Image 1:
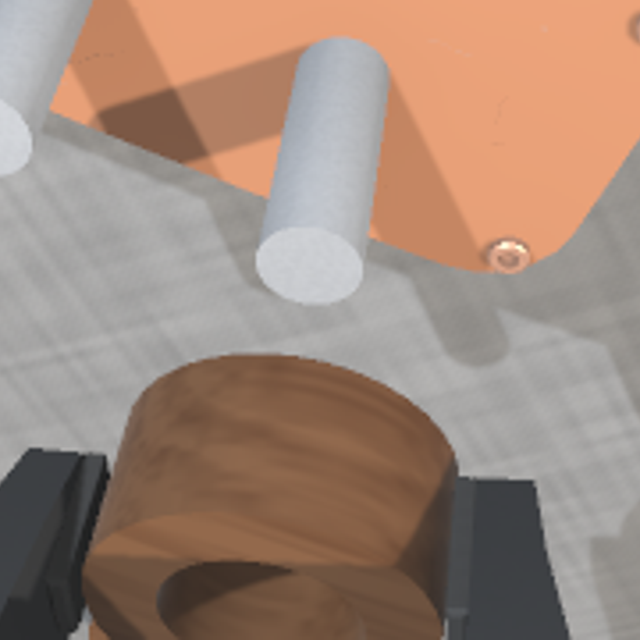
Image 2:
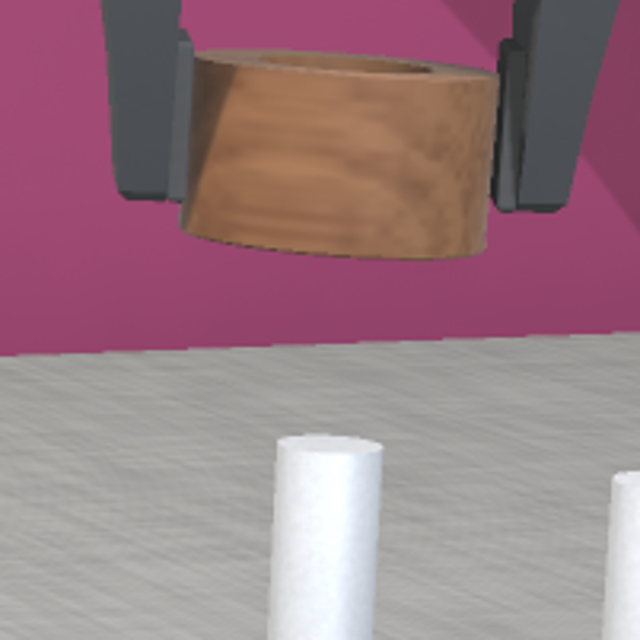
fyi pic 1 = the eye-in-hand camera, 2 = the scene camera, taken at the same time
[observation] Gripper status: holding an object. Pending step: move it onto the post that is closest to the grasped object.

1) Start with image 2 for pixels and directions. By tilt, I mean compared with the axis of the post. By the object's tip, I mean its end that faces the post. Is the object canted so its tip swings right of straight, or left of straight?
Left
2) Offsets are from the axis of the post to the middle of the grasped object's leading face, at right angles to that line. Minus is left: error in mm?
-1.0 mm
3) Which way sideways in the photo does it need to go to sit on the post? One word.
right
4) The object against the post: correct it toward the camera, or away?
toward the camera
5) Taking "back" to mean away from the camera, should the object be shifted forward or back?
forward
